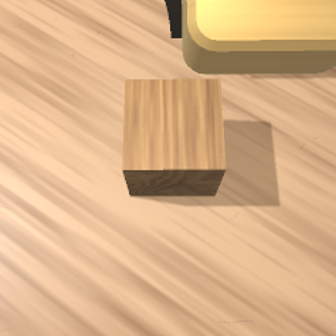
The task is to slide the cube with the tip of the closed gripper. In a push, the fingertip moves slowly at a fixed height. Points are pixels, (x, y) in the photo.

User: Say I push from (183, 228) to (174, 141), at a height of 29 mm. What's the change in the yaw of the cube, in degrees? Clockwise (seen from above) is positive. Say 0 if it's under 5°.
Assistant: 0
